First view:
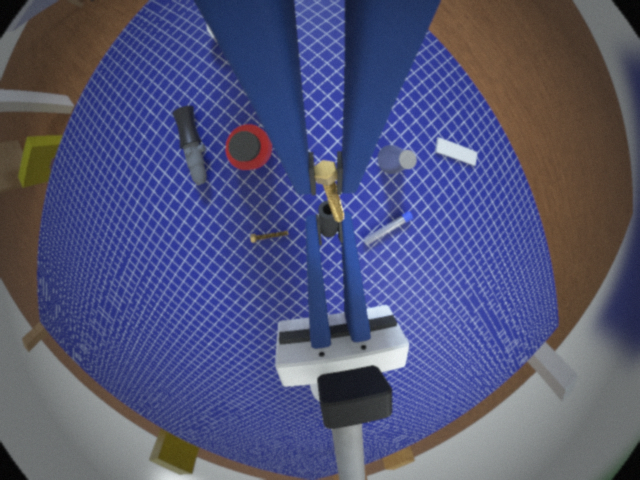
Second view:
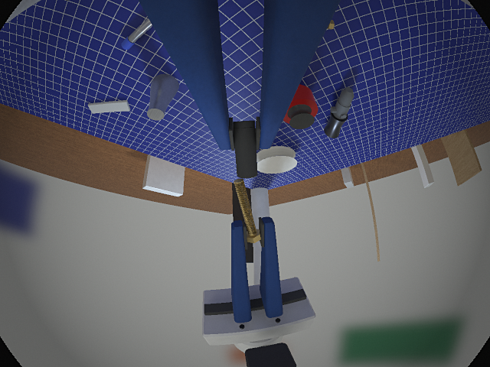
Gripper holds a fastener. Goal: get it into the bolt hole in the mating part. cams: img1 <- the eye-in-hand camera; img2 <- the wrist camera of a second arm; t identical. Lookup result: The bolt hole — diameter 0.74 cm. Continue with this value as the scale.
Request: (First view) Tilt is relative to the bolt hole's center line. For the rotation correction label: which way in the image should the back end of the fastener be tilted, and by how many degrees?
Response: Right, 10.1°

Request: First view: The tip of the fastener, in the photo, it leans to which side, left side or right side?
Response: right

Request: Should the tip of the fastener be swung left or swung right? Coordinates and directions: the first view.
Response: It should be swung left.

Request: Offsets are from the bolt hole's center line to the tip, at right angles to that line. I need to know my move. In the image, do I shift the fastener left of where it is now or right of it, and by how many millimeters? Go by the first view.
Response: Left of it, 6.3 mm

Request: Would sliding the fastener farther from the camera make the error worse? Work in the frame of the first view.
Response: No

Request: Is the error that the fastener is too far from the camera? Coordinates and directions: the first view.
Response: No

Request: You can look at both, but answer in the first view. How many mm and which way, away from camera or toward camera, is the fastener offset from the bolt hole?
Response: 5.2 mm toward the camera.

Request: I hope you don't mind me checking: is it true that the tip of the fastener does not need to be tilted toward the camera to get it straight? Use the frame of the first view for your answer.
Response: Yes

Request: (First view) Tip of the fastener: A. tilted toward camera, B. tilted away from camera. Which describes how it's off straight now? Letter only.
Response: A
